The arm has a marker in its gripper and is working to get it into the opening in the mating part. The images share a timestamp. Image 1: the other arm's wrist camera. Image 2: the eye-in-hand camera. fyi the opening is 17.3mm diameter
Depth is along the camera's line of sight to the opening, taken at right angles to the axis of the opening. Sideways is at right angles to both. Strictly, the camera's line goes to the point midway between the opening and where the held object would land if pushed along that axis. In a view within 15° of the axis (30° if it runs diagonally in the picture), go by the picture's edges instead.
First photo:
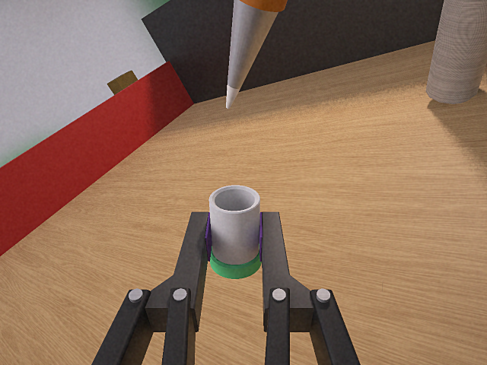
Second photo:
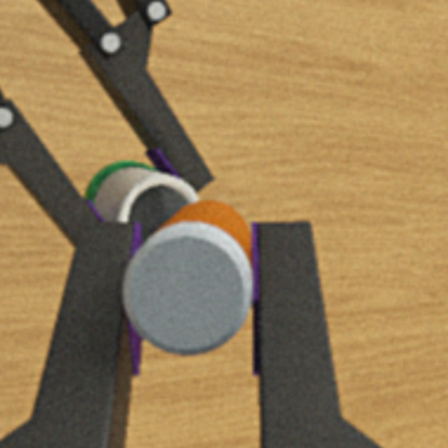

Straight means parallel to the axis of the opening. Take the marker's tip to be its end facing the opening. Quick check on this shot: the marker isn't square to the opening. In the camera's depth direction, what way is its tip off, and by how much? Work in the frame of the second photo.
Away from the camera, 21°
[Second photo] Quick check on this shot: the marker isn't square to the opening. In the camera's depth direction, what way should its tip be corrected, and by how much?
Toward the camera, 21°
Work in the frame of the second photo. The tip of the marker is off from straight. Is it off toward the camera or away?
away
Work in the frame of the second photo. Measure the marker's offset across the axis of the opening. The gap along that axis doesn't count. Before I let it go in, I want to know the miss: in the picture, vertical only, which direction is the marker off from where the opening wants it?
Up
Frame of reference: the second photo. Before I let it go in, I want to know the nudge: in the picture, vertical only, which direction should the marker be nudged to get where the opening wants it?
Down
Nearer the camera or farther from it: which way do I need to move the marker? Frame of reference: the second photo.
Farther from it.
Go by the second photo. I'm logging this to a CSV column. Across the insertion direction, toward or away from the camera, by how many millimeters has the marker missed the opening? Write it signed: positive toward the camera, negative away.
1
